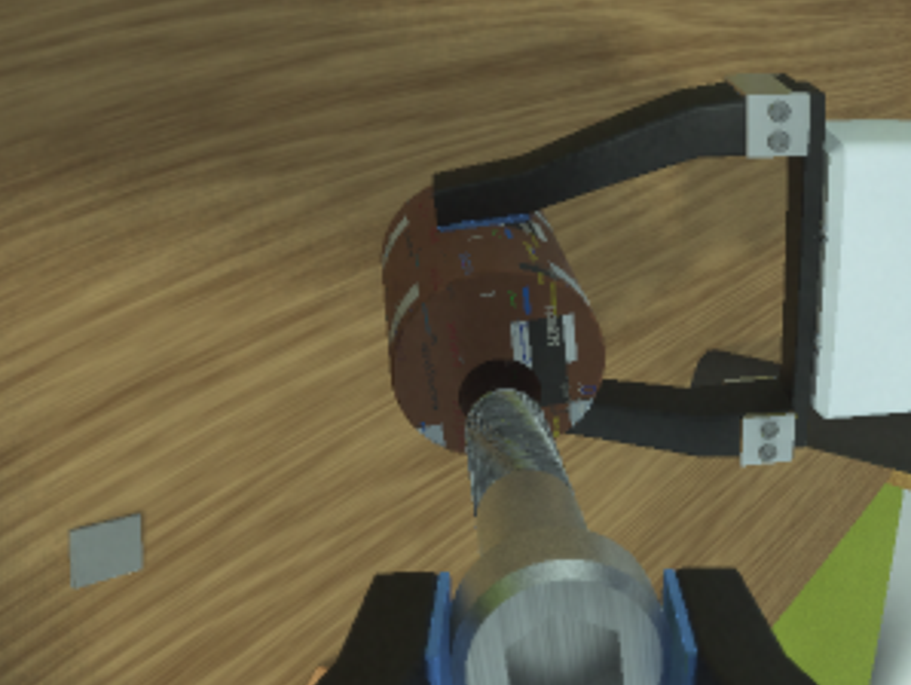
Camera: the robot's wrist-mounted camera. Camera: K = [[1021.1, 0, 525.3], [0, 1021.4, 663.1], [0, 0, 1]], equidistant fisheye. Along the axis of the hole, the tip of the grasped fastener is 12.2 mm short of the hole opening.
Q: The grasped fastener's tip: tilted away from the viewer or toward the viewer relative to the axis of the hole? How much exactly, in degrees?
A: 16 deg away
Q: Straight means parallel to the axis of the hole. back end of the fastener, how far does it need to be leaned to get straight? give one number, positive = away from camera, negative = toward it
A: +16°
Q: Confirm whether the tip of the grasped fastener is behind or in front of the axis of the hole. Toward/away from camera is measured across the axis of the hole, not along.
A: Behind
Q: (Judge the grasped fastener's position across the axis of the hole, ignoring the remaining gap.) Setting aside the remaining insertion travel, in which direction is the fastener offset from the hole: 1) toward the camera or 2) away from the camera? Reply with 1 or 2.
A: 2
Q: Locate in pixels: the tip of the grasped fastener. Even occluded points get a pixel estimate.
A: (504, 426)
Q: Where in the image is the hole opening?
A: (500, 395)
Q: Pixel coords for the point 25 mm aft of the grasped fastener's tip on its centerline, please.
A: (512, 458)
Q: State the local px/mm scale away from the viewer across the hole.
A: 3.4
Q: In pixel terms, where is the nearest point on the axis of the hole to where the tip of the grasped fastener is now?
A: (506, 420)
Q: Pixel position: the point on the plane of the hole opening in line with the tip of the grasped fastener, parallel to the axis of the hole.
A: (498, 401)
